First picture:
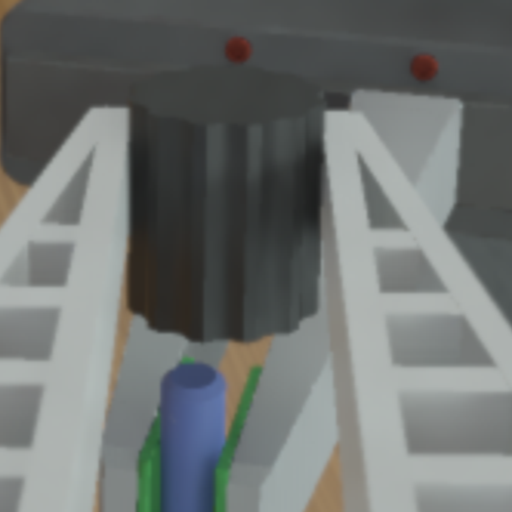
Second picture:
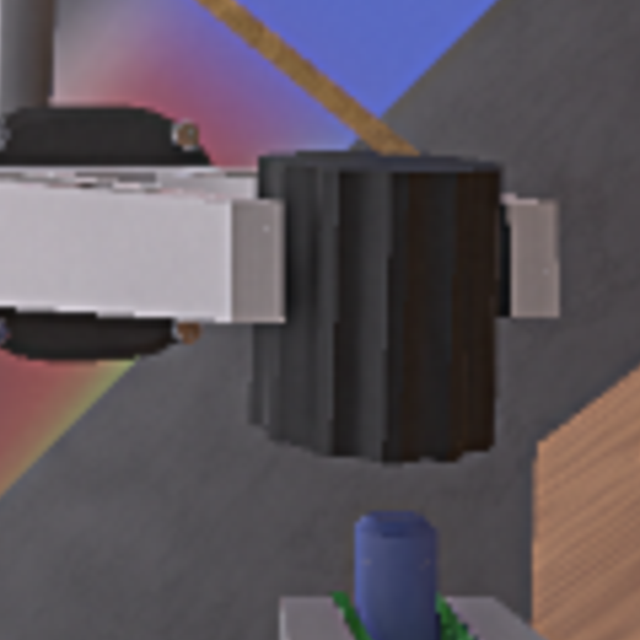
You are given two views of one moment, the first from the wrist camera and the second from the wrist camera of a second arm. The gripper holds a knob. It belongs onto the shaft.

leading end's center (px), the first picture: [222, 299]
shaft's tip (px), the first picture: [193, 375]
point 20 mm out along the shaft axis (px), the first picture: [195, 213]
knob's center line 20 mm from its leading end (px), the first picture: [226, 125]
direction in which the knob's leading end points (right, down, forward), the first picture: [-0.02, 0.98, 0.22]
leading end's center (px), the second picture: [371, 427]
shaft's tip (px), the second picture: [395, 516]
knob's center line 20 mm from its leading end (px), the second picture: [377, 200]
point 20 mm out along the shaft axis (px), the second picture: [391, 290]
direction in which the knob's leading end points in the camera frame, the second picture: [-0.02, 1.00, 0.03]
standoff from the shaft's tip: 8.2 mm
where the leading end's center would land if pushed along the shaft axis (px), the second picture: [373, 523]
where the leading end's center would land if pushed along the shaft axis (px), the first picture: [221, 364]
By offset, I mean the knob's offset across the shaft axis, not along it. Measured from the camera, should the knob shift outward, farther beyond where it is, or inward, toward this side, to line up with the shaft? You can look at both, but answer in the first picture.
Inward
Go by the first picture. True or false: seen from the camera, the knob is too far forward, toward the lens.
False
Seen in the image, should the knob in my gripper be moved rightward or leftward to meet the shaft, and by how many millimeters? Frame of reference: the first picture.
Leftward, 3.1 mm
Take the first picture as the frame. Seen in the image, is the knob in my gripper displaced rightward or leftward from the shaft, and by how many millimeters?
Rightward, 3.1 mm
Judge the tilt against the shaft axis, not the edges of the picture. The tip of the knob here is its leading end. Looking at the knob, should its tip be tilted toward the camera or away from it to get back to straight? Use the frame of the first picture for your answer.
away
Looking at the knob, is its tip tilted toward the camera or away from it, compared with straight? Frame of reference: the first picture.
toward
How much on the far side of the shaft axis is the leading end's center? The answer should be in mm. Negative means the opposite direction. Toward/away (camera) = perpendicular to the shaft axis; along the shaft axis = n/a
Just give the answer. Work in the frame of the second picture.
-3.2
